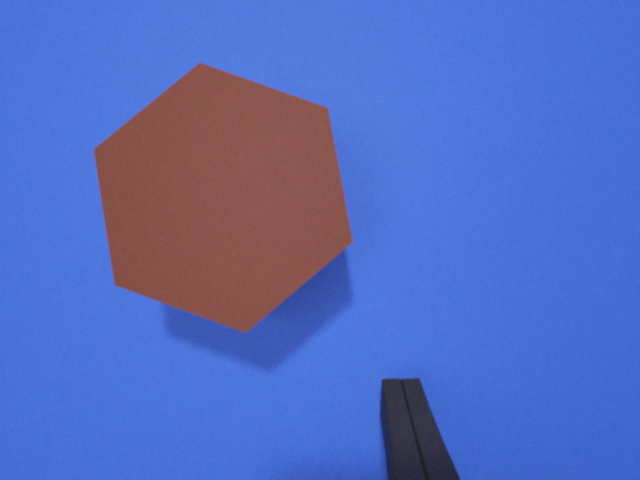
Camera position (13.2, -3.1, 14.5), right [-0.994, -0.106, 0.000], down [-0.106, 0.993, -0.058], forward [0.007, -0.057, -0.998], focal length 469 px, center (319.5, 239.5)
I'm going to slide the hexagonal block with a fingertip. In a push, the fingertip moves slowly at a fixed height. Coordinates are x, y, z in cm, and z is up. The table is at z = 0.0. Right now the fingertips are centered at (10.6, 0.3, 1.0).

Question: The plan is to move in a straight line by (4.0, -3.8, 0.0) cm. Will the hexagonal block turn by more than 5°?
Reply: No.

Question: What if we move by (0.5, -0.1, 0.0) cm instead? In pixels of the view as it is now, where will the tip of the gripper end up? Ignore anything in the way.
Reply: (382, 389)

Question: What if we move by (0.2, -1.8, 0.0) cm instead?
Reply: (396, 331)

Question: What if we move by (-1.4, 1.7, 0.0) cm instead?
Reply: (441, 462)

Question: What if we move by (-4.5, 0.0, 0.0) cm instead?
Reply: (555, 412)
